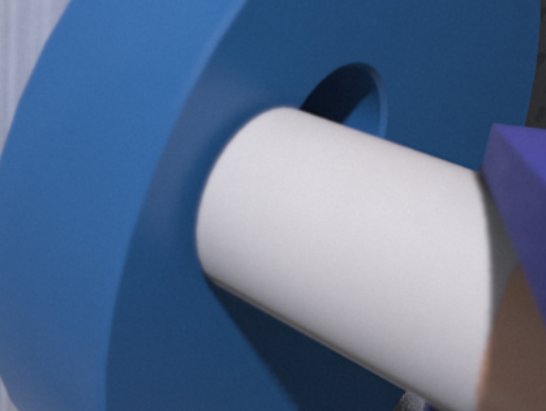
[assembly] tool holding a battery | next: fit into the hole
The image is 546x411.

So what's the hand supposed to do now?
Tilt the battery's back end 3 deg down in the image, pivoting on its leading end. Shift the battery 10.2 mm up in the image and 16.6 mm away from the camera. Then guide it straight in.
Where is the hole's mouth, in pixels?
(334, 154)
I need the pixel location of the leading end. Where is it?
(262, 197)
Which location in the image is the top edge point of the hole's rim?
(371, 72)
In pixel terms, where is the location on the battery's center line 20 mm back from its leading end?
(385, 253)
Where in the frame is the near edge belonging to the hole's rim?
(290, 130)
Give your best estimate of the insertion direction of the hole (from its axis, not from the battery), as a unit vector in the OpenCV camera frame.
[-0.77, -0.31, 0.57]
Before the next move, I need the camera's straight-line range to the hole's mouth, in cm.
12.2 cm
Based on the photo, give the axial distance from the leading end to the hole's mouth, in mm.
1.9
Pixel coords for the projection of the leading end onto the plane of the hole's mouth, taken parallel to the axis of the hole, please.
(252, 192)
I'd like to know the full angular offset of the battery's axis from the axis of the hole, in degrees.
3
